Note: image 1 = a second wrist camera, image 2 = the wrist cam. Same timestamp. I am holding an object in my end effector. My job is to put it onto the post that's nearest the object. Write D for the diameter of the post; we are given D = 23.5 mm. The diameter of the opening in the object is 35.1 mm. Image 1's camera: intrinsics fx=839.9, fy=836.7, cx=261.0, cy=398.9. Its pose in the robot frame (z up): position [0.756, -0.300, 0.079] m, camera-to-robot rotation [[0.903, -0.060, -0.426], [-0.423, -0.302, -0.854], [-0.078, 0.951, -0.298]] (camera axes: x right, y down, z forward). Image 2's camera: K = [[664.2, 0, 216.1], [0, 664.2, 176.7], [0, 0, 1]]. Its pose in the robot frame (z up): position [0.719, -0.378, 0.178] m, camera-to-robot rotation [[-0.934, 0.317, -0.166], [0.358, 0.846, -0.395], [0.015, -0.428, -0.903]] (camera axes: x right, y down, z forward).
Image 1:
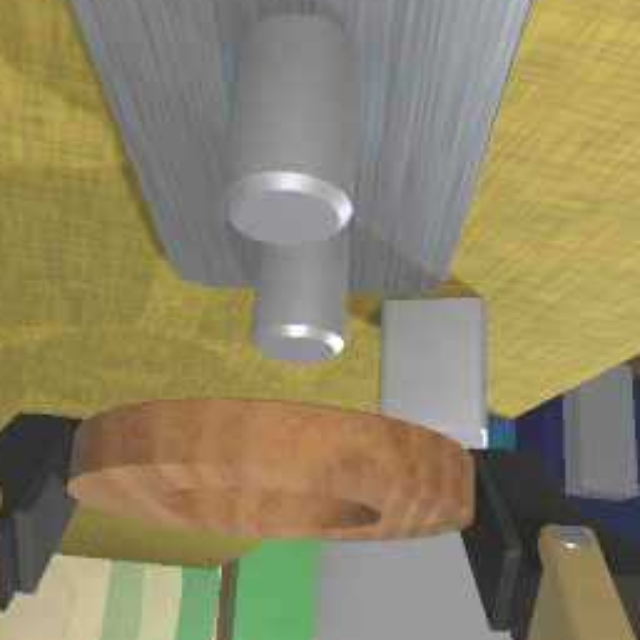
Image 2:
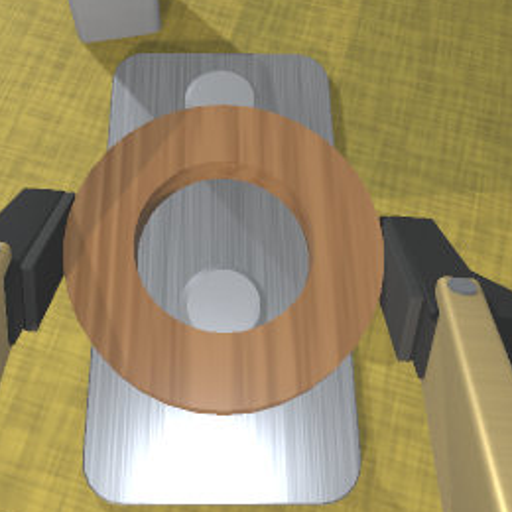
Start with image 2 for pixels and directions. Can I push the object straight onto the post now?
Yes. It's lined up and straight, so slide it straight on.
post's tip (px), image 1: x=284, y=219
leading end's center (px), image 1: x=272, y=457
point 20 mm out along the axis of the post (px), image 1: x=276, y=324
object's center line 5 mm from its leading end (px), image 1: x=270, y=488
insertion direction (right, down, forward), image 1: [0.08, -0.95, 0.30]
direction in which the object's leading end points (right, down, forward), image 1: [0.08, -0.95, 0.30]
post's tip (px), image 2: x=223, y=304
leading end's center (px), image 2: x=223, y=256
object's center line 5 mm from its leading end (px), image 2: x=223, y=247
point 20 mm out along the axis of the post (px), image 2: x=225, y=283
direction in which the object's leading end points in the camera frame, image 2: [-0.02, 0.43, 0.90]
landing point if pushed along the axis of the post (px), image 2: x=219, y=308
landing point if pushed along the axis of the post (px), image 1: x=291, y=216
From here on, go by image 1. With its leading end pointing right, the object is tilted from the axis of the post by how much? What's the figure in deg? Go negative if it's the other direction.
0.0
